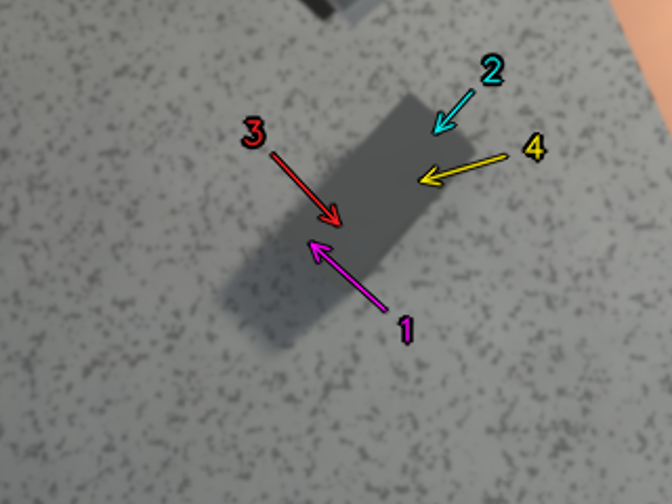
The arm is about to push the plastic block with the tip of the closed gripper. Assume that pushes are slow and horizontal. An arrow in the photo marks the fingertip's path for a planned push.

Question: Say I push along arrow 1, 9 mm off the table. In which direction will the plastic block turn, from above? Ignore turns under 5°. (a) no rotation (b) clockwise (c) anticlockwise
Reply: b
